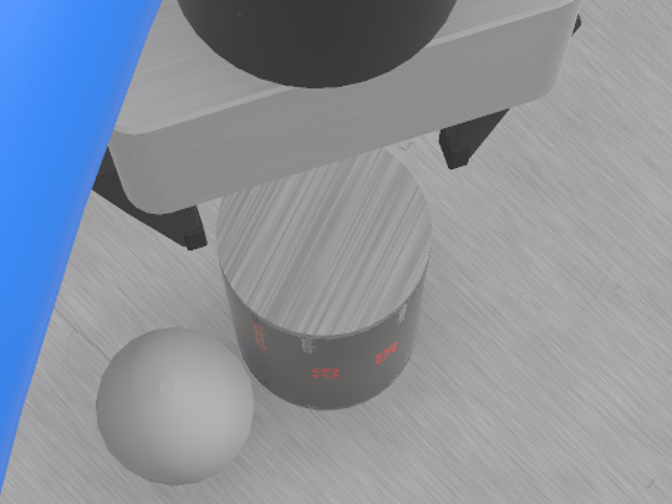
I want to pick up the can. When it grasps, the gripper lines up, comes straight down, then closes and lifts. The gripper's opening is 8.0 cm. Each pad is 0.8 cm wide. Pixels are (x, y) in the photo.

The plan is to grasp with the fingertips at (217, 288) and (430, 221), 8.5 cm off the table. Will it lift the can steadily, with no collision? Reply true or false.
true
